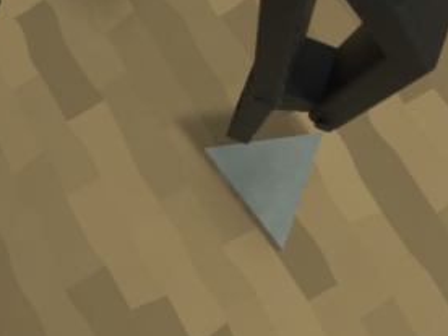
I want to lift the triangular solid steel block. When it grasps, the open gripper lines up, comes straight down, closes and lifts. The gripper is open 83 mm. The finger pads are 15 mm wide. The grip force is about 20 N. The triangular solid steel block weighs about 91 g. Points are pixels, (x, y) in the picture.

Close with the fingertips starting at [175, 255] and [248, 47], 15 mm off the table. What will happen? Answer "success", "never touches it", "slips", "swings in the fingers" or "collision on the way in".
never touches it
